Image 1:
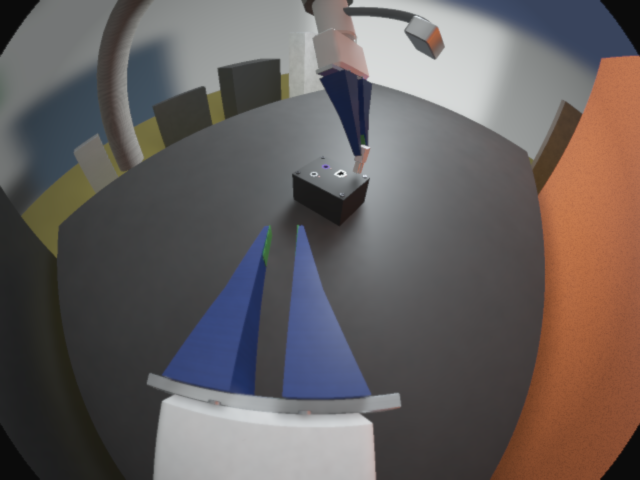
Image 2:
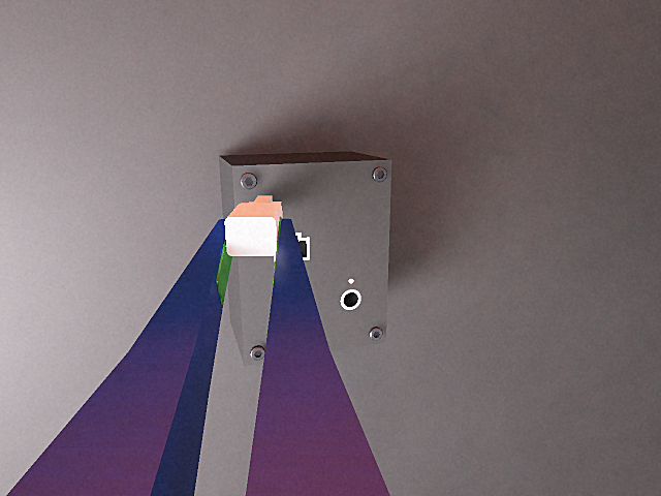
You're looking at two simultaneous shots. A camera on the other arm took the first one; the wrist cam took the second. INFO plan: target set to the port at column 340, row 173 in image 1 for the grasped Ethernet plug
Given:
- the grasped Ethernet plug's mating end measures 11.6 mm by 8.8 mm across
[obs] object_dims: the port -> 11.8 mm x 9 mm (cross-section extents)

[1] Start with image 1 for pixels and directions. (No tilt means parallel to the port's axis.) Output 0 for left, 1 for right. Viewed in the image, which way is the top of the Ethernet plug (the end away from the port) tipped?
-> 1
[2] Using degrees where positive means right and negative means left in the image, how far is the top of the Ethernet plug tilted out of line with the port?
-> 8°
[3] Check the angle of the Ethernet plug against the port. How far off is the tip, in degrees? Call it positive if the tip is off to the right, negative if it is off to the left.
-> -8°
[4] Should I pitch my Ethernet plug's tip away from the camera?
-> Yes.
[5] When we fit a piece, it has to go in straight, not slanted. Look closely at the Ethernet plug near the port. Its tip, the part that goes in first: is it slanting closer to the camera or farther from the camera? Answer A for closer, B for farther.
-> A
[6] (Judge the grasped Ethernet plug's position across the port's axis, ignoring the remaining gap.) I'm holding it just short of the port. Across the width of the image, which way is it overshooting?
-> To the right.
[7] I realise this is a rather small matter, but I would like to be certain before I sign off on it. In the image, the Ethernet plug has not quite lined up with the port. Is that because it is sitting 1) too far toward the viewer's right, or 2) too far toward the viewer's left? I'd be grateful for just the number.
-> 1
